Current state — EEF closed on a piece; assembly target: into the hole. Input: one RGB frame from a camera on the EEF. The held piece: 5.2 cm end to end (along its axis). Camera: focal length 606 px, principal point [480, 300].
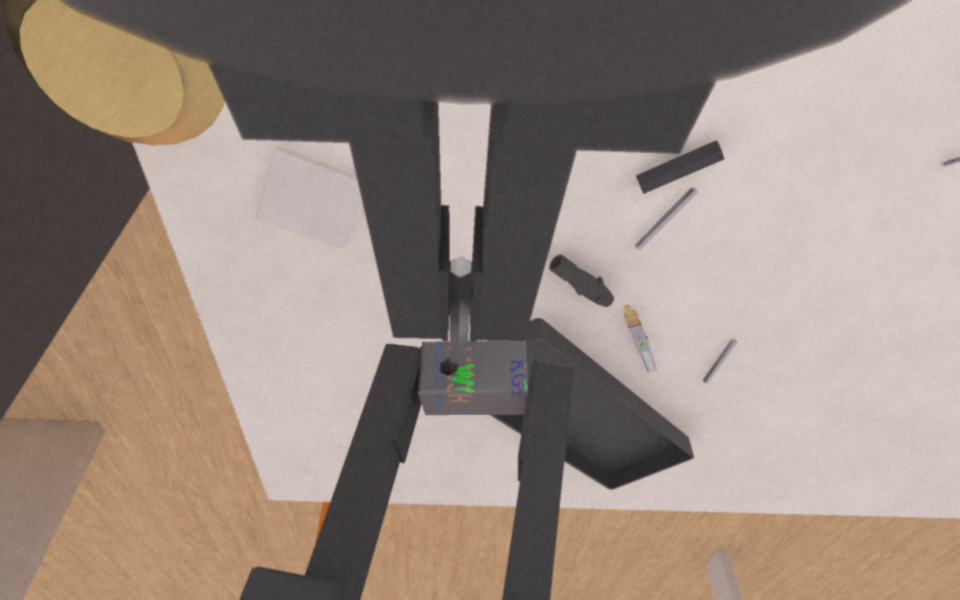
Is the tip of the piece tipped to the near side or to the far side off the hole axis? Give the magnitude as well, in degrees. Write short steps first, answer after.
Tip at [458, 356]
50 mm back along its center line: [460, 270]
If it were straight, that would be at [440, 244]
The difference has a component of 27.5 px to the near side
At about 3.68 px/mm, that's 27.5 / 3.68 = 7.5 mm
Its back end leans asin(7.5 / 50) = 9° that way, so its tip points to the far side
Answer: 9° to the far side
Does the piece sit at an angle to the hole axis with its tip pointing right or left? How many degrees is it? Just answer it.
4° left
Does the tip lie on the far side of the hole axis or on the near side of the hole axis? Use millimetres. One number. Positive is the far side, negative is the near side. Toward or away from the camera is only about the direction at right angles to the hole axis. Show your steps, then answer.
Tip at [458, 356], hole at [448, 366]
Gap along the axis ≈ 4.7 mm
Pushed straight in, it lands at [459, 364]
Its miss has a component of 0.3 px to the far side
Scale that way ≈ 3.04 px/mm
Offset = 0.3 / 3.04 = 0.1 mm
Answer: +0.1
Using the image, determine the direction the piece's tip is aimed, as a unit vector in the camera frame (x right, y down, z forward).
[-0.04, 0.44, 0.90]
